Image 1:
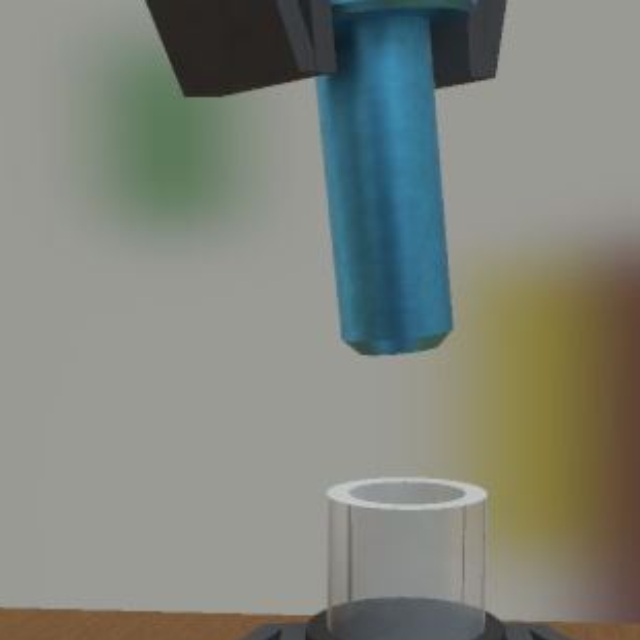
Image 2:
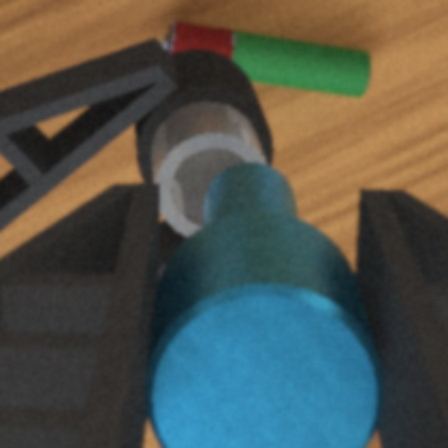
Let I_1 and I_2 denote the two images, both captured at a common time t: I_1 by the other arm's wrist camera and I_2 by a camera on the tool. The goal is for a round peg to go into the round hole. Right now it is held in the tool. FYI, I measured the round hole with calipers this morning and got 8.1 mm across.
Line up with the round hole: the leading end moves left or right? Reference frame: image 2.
Left
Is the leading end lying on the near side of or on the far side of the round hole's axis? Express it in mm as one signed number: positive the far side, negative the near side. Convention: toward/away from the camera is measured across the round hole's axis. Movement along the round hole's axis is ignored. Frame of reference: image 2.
-2
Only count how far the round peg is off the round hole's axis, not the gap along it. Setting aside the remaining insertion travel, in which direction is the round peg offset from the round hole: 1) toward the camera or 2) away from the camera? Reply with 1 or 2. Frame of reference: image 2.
1
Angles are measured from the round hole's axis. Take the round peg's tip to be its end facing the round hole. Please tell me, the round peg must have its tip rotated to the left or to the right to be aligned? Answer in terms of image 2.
To the left.
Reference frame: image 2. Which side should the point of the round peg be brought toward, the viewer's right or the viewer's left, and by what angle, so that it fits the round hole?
The viewer's left, 4°
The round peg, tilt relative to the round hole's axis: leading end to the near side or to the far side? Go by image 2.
Far side
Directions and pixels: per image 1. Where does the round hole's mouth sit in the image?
(406, 492)
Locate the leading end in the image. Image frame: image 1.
(398, 349)
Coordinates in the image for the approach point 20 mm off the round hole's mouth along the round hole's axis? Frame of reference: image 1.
(409, 190)
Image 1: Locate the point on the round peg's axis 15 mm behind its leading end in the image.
(378, 125)
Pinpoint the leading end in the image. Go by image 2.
(249, 201)
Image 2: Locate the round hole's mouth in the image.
(213, 188)
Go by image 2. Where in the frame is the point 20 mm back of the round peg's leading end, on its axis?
(257, 298)
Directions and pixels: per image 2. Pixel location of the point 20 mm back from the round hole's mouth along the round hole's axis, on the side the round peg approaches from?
(235, 284)
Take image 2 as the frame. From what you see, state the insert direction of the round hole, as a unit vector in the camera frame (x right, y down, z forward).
[-0.09, -0.30, 0.95]
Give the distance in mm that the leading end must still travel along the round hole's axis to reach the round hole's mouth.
9 mm
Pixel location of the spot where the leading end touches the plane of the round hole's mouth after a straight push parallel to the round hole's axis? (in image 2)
(238, 162)
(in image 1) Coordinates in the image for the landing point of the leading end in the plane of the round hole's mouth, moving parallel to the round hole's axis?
(397, 483)
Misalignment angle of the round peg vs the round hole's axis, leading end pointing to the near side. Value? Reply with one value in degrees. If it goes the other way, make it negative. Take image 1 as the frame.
-2
